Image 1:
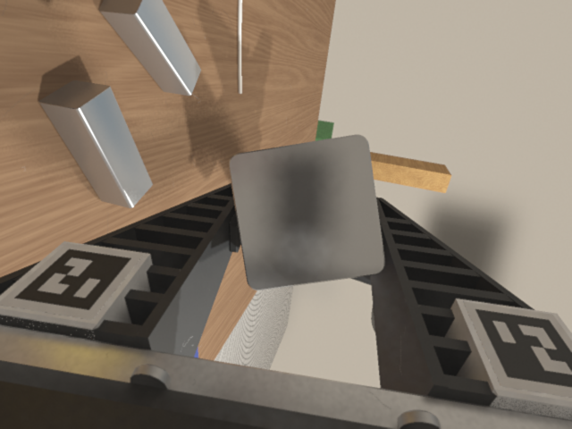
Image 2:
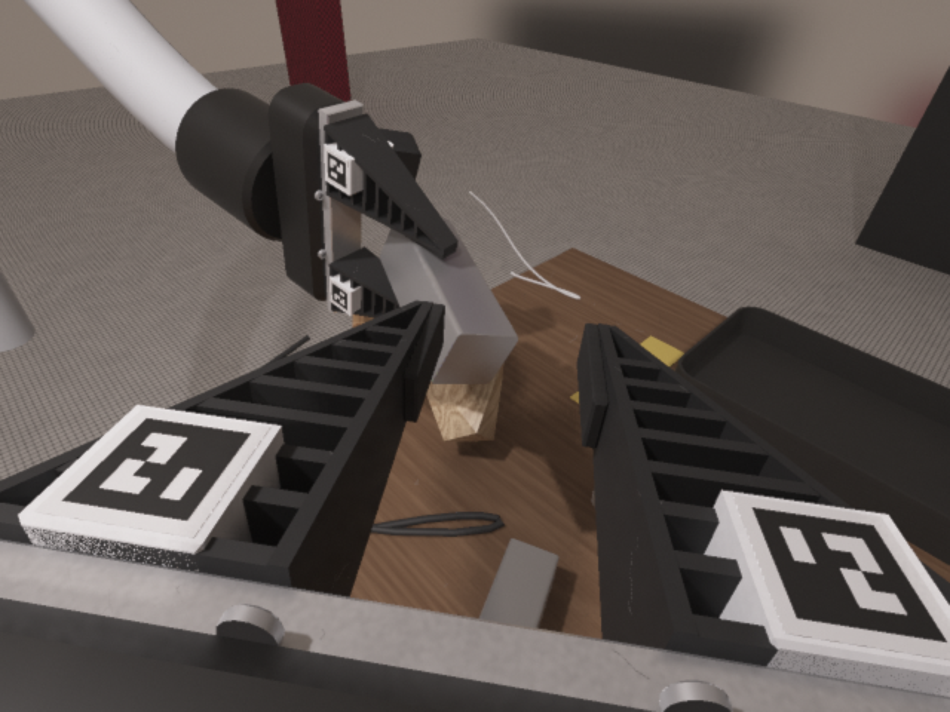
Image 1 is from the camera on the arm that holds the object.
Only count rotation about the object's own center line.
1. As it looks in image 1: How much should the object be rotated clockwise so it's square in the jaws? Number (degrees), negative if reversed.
+16
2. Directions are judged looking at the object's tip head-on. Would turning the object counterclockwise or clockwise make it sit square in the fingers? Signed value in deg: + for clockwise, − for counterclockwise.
-16
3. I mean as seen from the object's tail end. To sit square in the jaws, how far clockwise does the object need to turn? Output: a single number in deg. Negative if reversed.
+16
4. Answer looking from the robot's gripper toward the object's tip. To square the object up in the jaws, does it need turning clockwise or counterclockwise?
Clockwise
